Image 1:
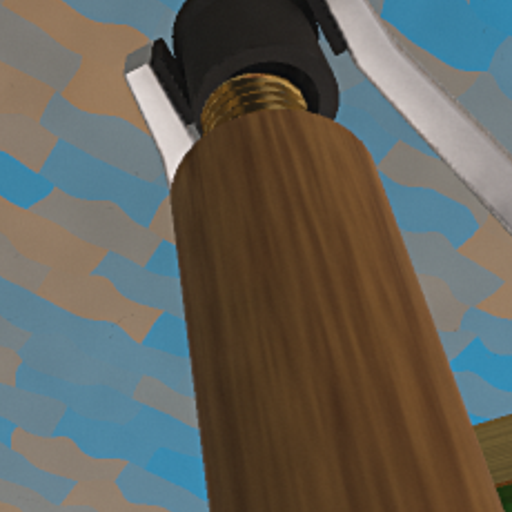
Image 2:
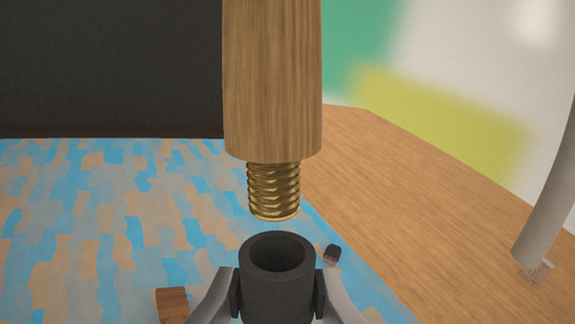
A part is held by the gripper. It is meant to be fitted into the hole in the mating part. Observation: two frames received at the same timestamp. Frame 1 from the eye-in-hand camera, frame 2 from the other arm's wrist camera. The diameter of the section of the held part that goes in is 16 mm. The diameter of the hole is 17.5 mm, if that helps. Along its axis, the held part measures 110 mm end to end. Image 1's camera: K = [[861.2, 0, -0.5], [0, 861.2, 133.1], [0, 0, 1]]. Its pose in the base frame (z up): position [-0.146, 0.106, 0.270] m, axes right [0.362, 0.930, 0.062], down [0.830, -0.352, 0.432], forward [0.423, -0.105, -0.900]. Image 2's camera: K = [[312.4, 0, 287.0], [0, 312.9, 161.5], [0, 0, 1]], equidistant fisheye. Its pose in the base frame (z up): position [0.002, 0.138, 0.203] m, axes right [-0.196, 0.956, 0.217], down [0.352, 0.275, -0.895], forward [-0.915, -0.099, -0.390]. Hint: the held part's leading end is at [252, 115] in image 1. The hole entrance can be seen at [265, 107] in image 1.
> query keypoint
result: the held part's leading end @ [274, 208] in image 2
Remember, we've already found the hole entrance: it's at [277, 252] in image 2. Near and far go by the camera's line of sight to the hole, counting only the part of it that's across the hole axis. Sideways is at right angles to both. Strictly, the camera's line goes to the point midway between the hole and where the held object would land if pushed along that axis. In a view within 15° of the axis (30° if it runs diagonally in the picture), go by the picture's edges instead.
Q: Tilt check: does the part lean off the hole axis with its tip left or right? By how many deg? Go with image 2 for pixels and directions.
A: 1° right

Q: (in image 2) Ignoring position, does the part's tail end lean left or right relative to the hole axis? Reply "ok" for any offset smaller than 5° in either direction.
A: ok

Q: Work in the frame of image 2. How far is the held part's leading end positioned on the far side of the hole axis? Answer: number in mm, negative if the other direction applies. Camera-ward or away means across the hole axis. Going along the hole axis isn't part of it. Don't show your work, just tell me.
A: 7

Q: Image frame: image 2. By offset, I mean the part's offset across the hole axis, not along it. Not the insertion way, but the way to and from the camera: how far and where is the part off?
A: 7 mm too far from the camera
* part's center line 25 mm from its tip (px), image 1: [276, 215]
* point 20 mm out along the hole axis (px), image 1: [287, 176]
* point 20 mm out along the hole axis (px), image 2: [277, 196]
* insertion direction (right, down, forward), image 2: [-0.02, 0.91, 0.41]
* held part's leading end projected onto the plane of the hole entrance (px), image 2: [274, 238]
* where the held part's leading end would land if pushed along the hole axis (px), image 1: [242, 79]

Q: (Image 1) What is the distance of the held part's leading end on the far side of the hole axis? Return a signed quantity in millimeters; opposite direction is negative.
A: -7

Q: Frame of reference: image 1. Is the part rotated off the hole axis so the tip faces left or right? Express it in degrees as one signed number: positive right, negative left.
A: 1

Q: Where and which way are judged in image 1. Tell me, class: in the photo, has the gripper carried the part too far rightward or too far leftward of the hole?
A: It has carried it too far leftward.

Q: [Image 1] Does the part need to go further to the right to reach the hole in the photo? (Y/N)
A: Y
